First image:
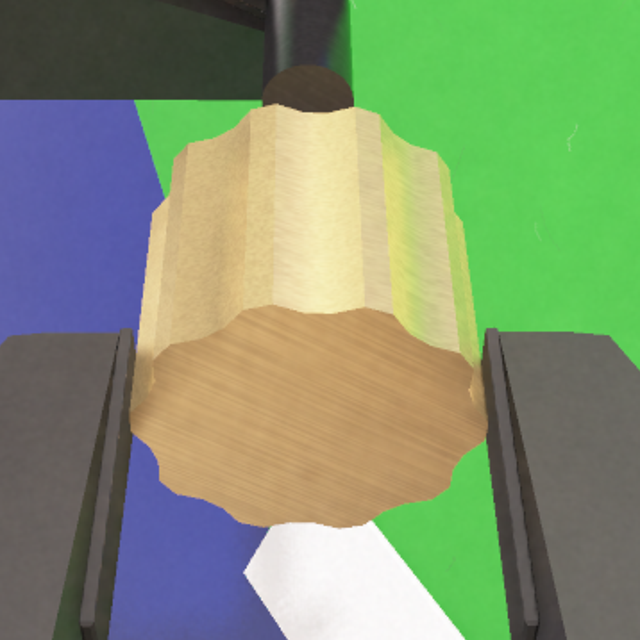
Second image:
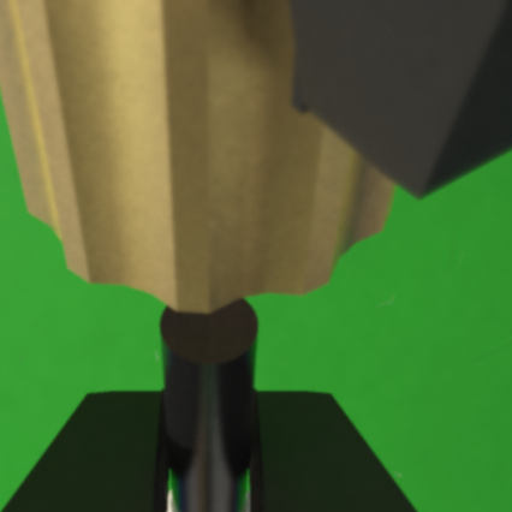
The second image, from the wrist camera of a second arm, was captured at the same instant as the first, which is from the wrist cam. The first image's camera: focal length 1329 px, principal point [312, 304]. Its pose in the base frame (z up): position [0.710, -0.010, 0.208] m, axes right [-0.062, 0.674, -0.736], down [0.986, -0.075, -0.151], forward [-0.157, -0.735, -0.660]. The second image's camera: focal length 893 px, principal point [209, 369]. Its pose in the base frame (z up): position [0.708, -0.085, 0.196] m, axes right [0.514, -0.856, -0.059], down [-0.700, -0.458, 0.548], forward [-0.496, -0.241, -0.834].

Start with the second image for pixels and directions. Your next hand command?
It's lined up and straight, so slide it straight on.
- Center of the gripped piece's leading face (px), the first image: [307, 226]
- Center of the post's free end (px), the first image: [307, 102]
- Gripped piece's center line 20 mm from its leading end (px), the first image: [309, 404]
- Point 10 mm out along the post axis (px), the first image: [307, 170]
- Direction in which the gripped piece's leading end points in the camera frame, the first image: [-0.01, -0.71, 0.70]
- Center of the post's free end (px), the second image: [209, 324]
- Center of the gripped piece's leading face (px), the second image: [209, 171]
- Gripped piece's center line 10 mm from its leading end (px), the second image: [208, 50]
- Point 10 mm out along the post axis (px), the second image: [209, 244]
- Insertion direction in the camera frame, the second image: [0.00, 0.59, 0.81]
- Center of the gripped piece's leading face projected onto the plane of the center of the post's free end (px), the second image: [209, 324]
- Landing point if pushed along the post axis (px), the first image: [307, 103]
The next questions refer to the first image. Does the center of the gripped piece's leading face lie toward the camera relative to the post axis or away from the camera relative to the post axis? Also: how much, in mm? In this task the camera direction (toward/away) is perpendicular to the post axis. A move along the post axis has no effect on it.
0 mm
